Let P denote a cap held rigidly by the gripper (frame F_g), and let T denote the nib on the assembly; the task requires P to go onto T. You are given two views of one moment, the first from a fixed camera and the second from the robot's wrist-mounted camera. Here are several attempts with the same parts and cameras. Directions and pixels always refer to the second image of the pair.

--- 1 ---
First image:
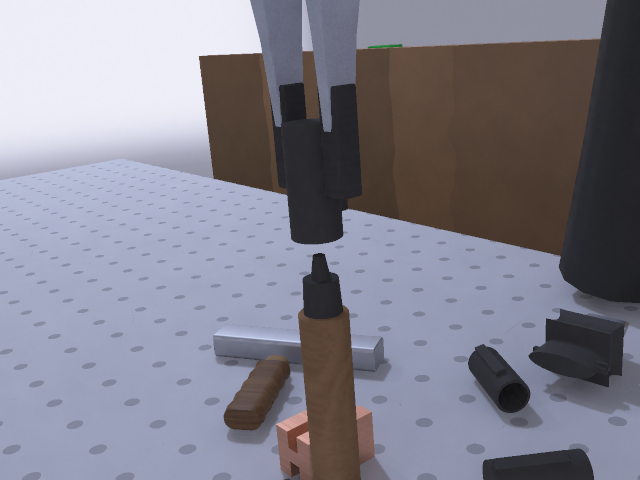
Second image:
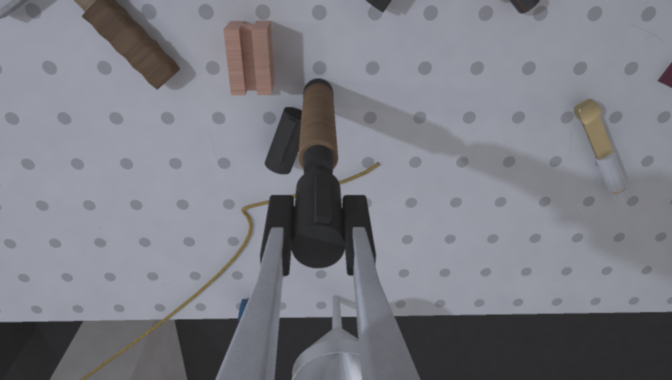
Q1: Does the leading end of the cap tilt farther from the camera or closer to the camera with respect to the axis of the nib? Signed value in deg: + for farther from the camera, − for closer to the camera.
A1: 0.0
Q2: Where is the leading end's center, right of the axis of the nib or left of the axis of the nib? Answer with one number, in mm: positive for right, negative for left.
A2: 0.0
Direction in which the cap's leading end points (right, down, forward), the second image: [-0.03, -0.50, 0.87]

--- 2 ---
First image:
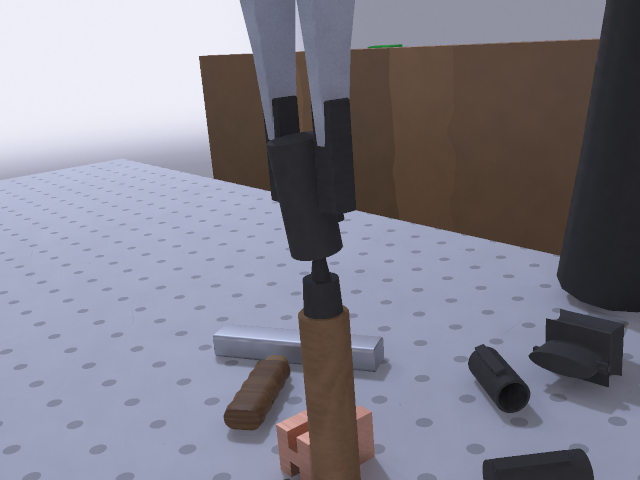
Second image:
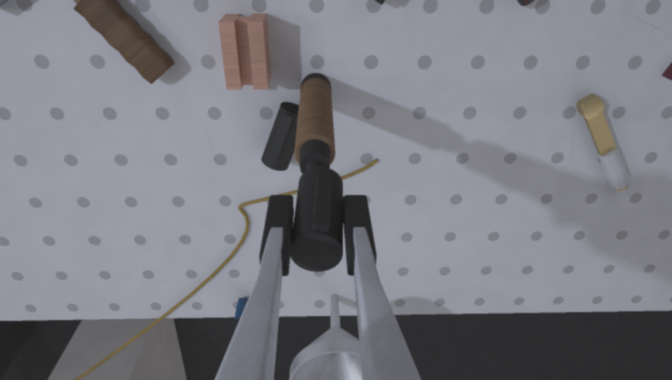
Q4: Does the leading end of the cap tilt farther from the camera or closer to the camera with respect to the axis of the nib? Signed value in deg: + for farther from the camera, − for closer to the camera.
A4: -6.6
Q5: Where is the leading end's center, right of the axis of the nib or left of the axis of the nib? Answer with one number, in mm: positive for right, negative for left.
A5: 2.5
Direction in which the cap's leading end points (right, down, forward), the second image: [0.01, -0.60, 0.80]

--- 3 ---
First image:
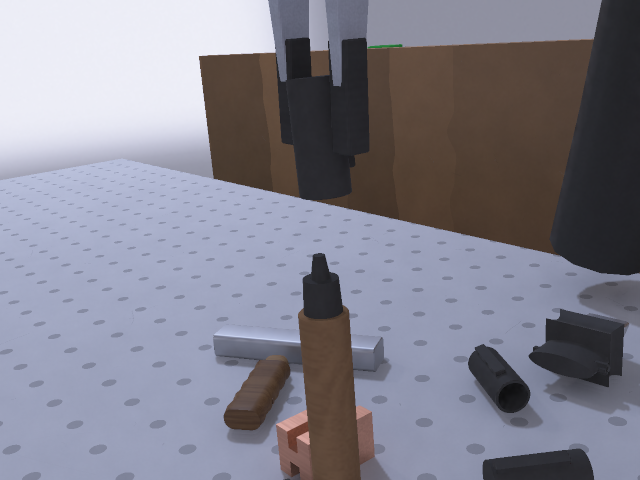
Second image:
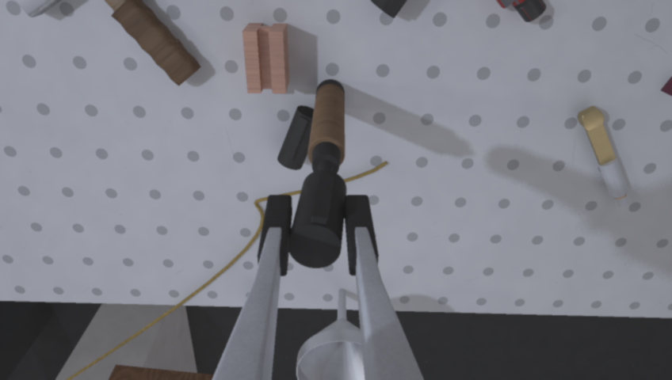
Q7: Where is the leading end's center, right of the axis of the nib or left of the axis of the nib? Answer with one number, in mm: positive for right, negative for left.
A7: 0.2
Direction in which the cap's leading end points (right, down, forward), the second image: [0.07, -0.50, 0.86]

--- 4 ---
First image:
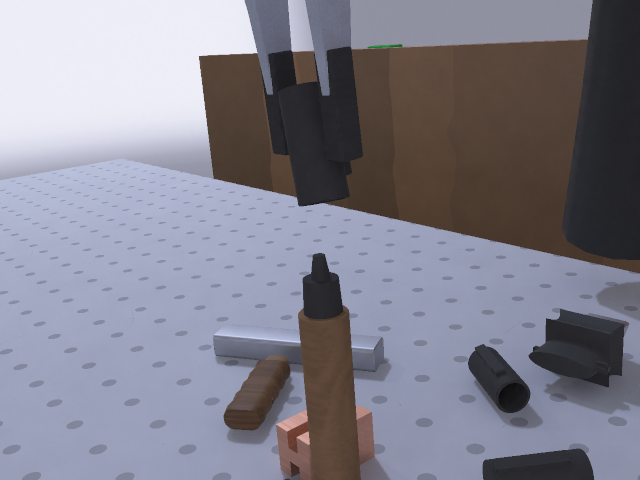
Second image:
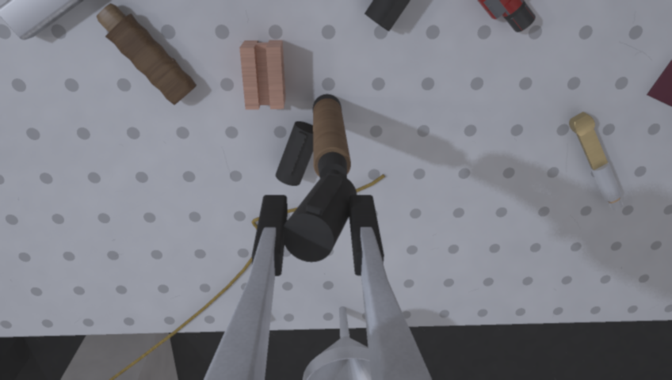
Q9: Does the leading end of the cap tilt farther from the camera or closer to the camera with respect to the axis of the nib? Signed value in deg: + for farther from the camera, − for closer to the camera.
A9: 6.4
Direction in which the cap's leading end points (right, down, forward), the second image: [0.24, -0.36, 0.90]

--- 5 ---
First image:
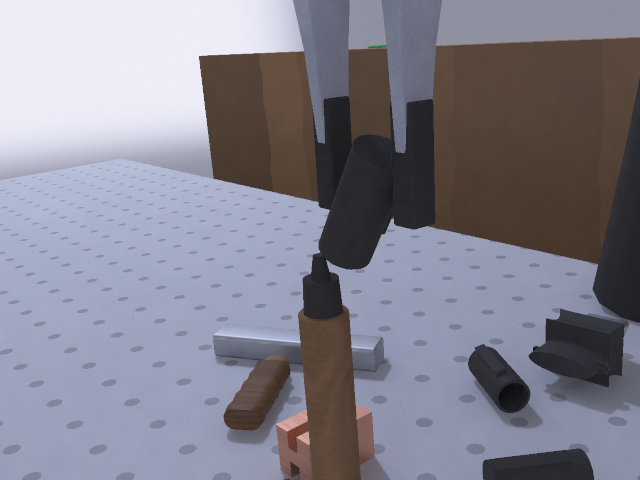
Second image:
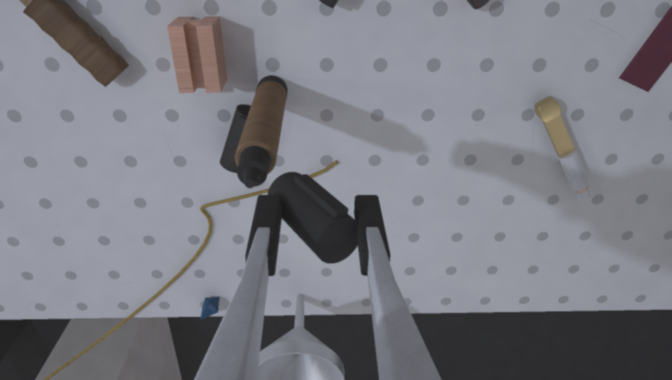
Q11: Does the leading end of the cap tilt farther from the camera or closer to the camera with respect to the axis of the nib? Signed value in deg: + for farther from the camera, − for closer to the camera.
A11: 8.4
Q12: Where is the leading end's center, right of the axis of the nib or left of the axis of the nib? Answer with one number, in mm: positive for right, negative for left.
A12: 15.4
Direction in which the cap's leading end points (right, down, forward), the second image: [-0.52, -0.42, 0.74]

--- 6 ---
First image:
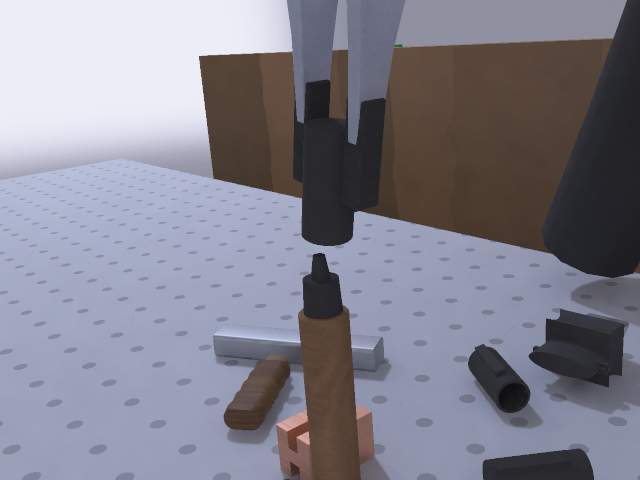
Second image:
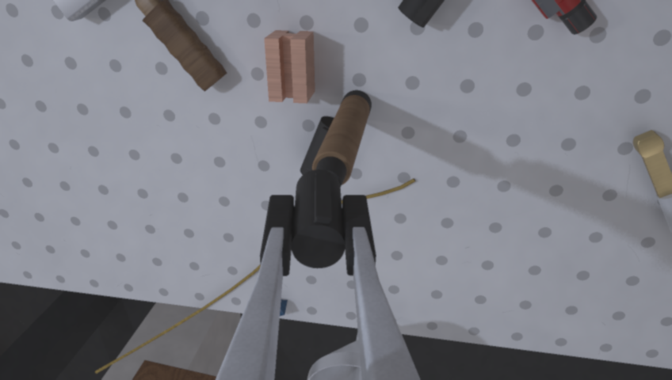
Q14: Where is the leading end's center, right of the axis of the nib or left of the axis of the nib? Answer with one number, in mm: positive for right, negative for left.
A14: -2.3
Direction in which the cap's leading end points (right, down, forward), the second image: [-0.03, -0.50, 0.87]
